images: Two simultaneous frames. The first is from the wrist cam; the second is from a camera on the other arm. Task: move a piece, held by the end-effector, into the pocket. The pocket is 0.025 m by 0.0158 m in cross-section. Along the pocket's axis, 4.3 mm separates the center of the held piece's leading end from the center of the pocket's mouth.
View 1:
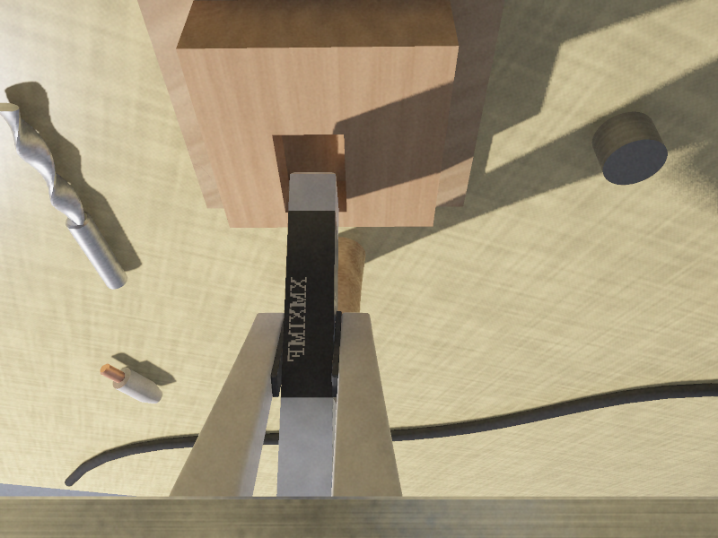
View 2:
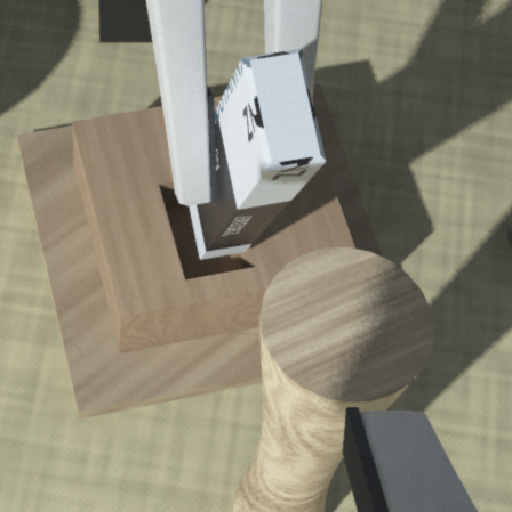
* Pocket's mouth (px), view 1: (312, 176)
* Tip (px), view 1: (316, 189)
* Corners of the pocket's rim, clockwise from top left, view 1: (272, 135), (343, 134), (347, 212), (285, 212)
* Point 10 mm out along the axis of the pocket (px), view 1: (310, 207)
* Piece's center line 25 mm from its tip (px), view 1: (313, 292)
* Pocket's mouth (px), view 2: (206, 224)
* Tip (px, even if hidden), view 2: (213, 214)
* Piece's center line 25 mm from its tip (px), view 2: (232, 186)
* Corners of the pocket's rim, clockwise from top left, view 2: (158, 184), (227, 172), (256, 266), (185, 280)
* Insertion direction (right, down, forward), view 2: [-0.03, 0.46, 0.89]
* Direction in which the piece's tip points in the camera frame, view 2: [-0.09, 0.15, 0.98]
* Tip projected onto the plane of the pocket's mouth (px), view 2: (211, 224)
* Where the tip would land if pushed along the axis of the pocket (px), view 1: (317, 176)
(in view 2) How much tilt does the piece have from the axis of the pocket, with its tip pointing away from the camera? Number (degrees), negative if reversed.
18
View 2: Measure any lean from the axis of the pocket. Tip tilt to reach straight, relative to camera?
18° toward the camera.
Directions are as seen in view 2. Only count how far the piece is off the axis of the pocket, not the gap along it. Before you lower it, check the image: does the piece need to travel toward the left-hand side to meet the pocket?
Yes
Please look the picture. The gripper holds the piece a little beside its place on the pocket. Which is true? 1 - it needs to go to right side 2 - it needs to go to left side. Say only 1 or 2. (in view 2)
2
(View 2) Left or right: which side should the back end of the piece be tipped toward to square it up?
Left
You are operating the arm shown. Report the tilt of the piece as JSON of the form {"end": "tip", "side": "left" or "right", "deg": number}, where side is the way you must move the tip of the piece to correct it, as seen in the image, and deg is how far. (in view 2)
{"end": "tip", "side": "right", "deg": 7}
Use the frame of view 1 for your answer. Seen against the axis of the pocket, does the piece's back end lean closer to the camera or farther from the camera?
Farther
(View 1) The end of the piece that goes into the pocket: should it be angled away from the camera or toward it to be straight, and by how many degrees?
Away from the camera, 19°
